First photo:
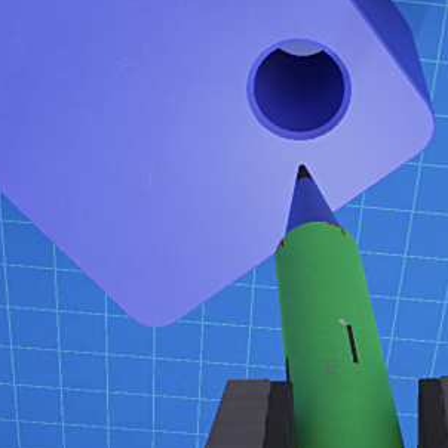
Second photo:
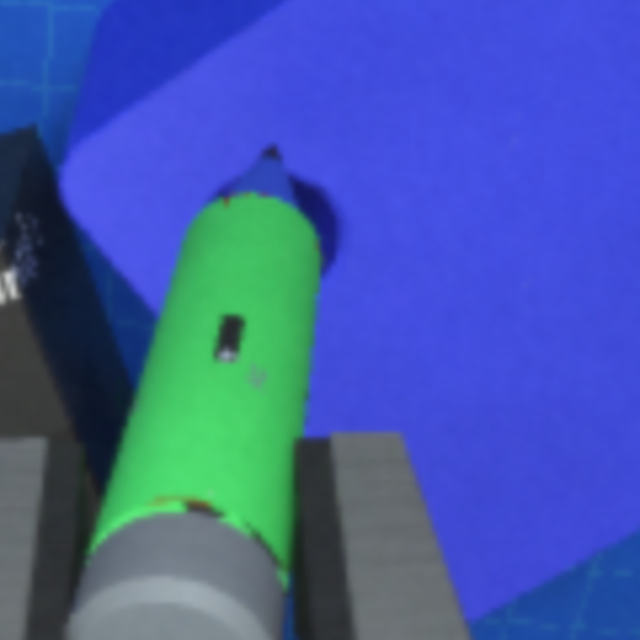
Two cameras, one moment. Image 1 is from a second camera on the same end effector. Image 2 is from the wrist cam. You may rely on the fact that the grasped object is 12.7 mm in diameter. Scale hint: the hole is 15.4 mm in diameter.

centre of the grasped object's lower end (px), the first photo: (302, 167)
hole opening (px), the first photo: (299, 90)
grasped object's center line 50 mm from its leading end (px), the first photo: (331, 342)
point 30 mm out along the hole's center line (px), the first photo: (296, 162)
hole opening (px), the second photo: (271, 242)
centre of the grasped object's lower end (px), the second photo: (272, 150)
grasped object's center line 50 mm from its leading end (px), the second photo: (230, 362)
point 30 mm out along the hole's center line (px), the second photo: (276, 382)
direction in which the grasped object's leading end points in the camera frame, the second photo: [0.13, -0.45, 0.88]
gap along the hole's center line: 3.2 mm
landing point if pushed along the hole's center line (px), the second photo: (271, 139)
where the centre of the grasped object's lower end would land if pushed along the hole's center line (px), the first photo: (302, 160)

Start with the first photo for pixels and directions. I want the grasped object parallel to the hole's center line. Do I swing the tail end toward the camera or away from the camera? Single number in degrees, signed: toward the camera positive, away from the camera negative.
3.4

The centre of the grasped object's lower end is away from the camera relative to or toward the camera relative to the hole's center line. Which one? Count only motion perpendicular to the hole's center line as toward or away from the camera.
away

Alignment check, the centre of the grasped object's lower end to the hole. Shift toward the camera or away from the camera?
toward

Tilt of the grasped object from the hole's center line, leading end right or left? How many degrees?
left, 5.1 degrees

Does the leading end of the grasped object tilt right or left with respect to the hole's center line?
left

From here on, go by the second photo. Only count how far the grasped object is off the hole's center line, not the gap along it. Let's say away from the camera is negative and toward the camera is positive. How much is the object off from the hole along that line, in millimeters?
+12.4 mm
